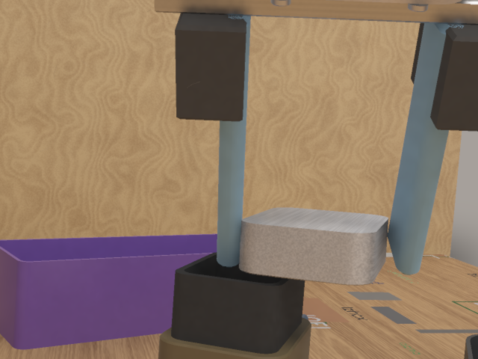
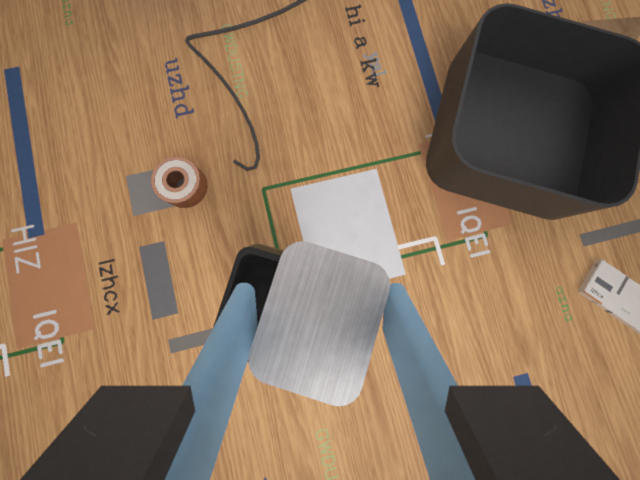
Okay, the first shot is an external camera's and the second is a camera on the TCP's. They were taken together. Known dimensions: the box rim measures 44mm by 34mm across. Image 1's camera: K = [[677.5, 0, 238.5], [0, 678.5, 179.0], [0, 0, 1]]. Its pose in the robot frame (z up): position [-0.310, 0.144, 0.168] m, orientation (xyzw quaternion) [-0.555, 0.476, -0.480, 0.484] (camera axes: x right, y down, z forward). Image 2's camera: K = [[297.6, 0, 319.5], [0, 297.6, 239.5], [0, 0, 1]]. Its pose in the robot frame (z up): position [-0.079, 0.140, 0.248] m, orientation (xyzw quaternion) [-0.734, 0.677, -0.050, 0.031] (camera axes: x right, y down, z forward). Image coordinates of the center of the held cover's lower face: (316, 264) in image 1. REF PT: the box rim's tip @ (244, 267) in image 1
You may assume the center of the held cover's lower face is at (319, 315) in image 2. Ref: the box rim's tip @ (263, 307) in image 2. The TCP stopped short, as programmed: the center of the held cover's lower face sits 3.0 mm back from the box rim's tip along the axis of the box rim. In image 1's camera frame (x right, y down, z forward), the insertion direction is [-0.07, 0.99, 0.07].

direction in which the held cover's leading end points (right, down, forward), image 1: [-0.05, 1.00, 0.07]
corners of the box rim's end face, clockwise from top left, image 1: (169, 272), (216, 250), (309, 262), (279, 287)
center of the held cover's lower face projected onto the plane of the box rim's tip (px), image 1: (315, 274)

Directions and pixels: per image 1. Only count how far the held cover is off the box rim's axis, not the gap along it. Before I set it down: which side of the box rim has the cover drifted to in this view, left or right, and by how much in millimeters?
Right, 22.9 millimeters

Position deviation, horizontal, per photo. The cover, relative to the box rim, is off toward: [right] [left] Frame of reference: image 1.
Right

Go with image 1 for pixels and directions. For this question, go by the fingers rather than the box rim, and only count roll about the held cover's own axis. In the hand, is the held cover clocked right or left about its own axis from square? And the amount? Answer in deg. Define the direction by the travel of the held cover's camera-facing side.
left, 17.4°
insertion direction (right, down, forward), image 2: [-0.03, 0.11, 0.99]
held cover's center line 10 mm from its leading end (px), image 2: (320, 319)

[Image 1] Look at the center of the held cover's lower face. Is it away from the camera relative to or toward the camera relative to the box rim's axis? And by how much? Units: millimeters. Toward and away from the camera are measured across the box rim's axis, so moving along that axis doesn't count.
toward, 1.4 mm
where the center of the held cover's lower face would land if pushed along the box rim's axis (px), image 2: (319, 314)

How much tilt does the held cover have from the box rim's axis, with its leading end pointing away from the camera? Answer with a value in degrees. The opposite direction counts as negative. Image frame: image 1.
+0.2

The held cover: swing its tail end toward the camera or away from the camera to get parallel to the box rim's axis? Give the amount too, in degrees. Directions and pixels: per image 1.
away, 0.2°

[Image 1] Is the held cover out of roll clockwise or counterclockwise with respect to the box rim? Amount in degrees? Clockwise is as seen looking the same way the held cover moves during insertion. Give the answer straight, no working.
clockwise, 1.0°
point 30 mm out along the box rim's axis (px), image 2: (248, 318)
